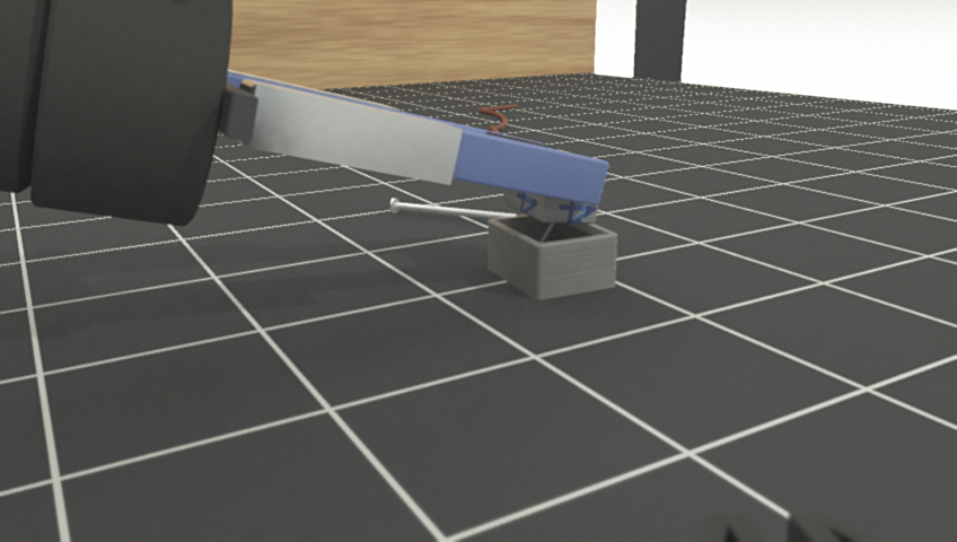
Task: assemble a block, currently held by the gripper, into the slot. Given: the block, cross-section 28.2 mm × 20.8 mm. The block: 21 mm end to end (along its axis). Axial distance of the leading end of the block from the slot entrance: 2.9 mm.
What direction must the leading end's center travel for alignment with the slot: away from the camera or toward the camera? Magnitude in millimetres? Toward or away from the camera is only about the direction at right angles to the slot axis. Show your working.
Leading end at [547, 214], slot at [550, 226]
Gap along the axis ≈ 2.9 mm
Pushed straight in, it lands at [547, 222]
Its miss has a component of 4.0 px away from the camera
Scale that way ≈ 0.74 px/mm
Offset = 4.0 / 0.74 = 5.4 mm
=> Toward, 5.4 mm
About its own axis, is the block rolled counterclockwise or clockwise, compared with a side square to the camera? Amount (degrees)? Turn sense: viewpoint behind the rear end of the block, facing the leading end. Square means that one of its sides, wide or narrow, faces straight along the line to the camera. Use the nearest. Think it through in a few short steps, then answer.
Across its leading end, its midline runs from [522, 213] to [571, 215]
Square to the camera, that would run from [519, 210] to [575, 218]
So it's rolled about 31° counterclockwise
=> Counterclockwise, 31 degrees
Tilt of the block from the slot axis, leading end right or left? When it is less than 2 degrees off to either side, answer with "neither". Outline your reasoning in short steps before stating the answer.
Leading end at [547, 214]
10 mm back along its center line: [551, 185]
If it were straight, that would be at [547, 185]
The difference has a component of 4.0 px right
At about 2.95 px/mm, that's 4.0 / 2.95 = 1.4 mm
Its rear end leans asin(1.4 / 10) = 8° that way, so its leading end points left
=> Left
